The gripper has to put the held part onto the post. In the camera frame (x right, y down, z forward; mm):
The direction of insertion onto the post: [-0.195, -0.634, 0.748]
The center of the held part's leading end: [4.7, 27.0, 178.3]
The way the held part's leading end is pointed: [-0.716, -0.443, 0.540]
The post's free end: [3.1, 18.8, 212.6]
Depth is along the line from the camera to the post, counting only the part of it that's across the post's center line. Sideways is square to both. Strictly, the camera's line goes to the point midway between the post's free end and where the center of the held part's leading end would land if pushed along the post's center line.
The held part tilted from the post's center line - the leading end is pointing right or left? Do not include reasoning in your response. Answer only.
left

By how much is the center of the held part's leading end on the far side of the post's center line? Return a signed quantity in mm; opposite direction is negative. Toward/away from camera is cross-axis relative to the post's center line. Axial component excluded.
-16.6

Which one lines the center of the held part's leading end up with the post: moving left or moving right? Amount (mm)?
right, 1.2 mm
